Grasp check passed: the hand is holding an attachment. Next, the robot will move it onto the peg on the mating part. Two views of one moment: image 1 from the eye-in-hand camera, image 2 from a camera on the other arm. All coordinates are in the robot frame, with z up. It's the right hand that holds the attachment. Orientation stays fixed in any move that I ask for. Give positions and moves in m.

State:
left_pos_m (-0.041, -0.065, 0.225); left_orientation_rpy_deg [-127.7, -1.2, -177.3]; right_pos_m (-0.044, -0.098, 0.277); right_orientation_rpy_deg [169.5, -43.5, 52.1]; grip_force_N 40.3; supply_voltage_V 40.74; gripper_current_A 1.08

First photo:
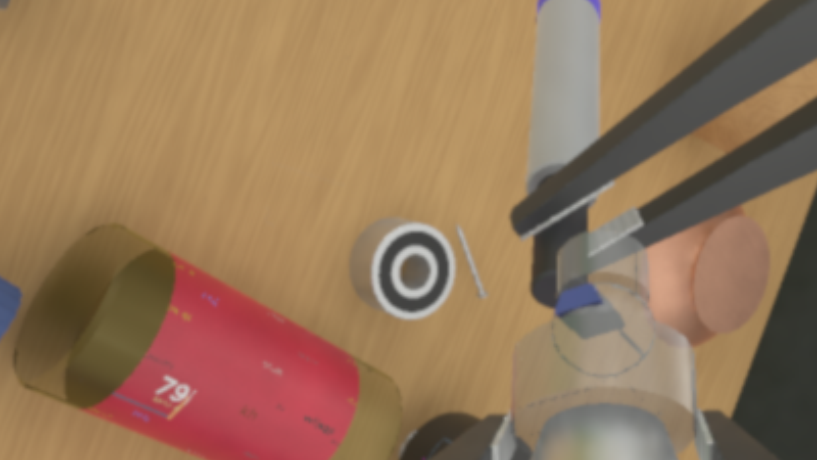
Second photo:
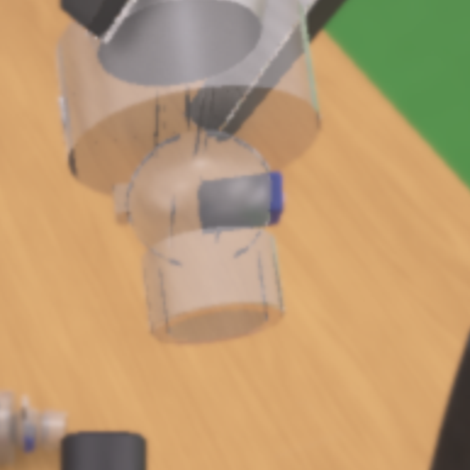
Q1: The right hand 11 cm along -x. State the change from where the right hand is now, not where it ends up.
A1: (-0.110, 0.000, 0.000)
